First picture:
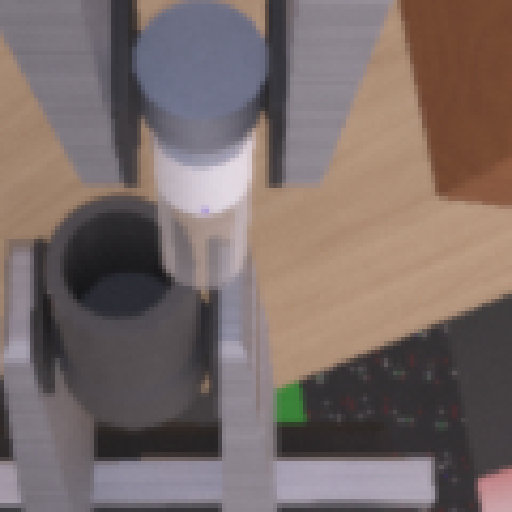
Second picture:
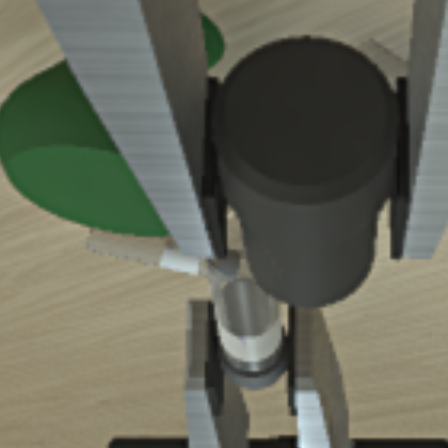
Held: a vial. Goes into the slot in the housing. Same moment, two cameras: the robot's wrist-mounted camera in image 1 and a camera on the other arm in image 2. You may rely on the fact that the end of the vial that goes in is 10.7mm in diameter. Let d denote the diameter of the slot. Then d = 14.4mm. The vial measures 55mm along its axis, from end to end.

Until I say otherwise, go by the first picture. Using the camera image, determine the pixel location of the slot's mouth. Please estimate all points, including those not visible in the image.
[119, 264]
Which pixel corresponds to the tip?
[204, 251]
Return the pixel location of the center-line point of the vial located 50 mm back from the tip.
[201, 81]
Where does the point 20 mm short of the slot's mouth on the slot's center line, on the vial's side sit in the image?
[109, 207]
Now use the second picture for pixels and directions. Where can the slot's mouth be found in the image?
[310, 247]
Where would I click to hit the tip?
[238, 246]
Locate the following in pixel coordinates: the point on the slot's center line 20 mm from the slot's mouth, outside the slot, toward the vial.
[312, 294]
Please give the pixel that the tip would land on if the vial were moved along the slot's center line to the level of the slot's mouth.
[237, 241]
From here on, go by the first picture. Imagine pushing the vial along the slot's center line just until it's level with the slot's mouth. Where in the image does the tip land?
[204, 257]
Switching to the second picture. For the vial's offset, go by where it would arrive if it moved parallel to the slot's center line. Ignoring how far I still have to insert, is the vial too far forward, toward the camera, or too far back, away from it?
It's too far back.
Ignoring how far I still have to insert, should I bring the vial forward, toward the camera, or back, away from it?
I should bring it forward.
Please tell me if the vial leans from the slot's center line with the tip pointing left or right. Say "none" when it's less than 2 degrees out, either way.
none
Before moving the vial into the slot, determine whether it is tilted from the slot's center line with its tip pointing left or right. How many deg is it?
0 degrees
